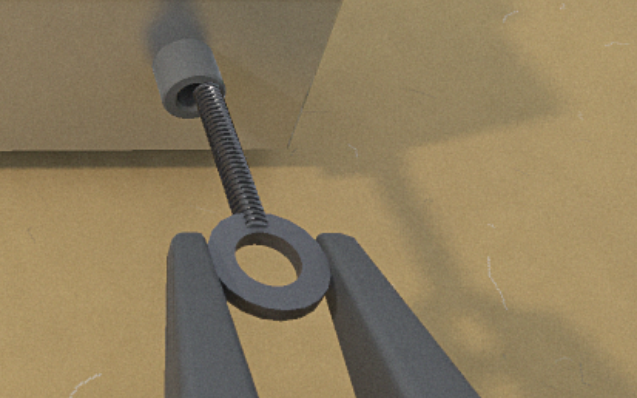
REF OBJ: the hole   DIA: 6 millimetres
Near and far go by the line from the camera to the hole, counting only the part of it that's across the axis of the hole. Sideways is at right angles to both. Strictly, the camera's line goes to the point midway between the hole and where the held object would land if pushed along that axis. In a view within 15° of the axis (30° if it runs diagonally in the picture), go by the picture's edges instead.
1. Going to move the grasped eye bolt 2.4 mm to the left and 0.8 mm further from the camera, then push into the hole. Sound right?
Yes. It's already straight, so go ahead.
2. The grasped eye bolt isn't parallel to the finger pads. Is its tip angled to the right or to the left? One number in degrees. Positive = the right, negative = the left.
-1
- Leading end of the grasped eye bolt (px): [206, 91]
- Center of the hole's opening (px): [194, 97]
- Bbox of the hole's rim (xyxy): [178, 85, 210, 109]
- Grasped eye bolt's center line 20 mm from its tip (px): [235, 174]
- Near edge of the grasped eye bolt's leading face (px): [203, 82]
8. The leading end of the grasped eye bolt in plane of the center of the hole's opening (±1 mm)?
Yes
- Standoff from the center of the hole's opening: 0.2 mm
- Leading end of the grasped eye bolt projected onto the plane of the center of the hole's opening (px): [206, 90]
